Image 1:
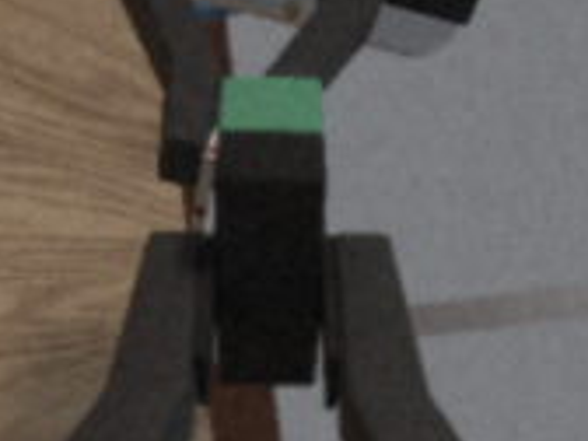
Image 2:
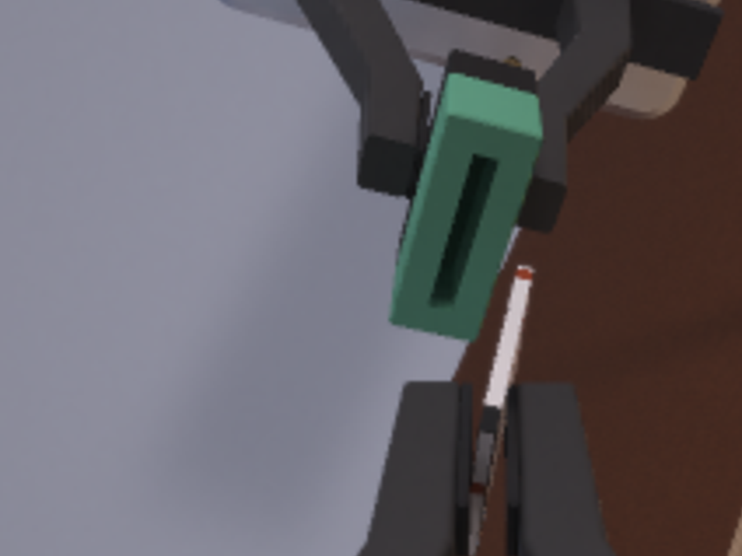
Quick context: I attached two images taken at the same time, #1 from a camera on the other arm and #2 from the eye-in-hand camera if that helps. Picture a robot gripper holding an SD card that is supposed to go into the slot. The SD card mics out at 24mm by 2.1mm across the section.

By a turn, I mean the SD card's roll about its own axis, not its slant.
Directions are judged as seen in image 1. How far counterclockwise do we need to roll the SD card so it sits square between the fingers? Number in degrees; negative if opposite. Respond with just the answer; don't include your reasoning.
-6

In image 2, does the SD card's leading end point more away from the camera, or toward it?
away

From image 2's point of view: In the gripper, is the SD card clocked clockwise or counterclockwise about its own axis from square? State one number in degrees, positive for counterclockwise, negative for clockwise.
-6

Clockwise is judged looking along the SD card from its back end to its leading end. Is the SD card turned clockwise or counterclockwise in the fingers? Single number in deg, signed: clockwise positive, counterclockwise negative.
6

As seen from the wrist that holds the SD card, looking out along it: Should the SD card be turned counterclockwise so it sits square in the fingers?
yes
